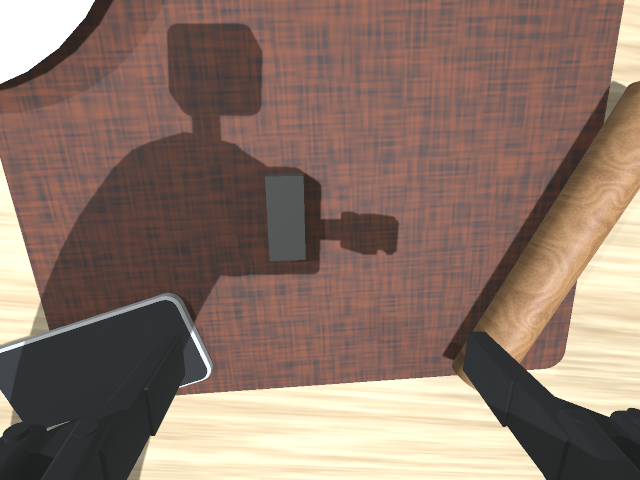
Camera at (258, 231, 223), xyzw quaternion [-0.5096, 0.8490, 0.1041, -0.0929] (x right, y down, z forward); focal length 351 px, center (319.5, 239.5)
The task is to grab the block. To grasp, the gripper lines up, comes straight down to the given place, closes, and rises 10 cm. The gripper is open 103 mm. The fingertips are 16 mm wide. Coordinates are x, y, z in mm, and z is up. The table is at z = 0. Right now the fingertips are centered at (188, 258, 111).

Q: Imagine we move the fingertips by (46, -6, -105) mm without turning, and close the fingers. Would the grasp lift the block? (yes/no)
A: yes

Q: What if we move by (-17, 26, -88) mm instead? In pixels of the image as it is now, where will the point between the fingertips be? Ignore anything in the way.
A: (293, 310)

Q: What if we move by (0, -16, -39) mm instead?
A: (351, 290)

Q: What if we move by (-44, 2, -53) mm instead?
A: (354, 359)

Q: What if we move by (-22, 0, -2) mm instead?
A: (353, 393)
